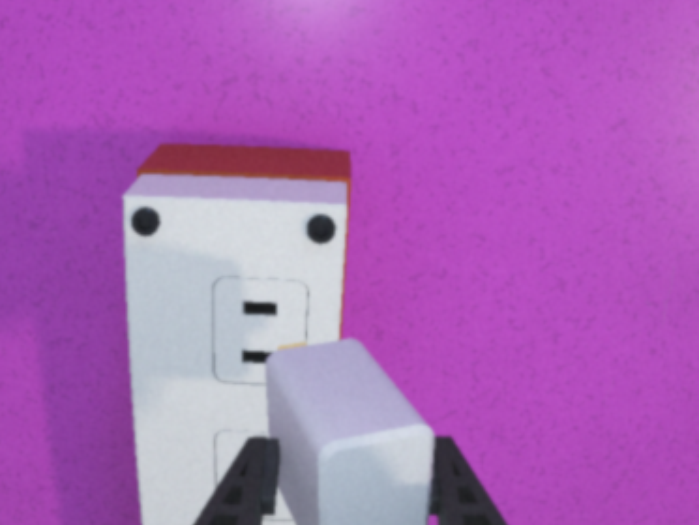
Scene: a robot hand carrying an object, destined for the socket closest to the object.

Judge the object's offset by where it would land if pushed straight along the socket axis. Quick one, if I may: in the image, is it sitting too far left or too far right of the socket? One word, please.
right

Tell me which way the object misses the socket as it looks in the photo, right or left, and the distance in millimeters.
Right, 8.6 millimeters

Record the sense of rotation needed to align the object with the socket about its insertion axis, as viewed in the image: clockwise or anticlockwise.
clockwise

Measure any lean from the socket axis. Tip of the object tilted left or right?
Left

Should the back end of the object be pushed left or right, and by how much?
Left, 19°
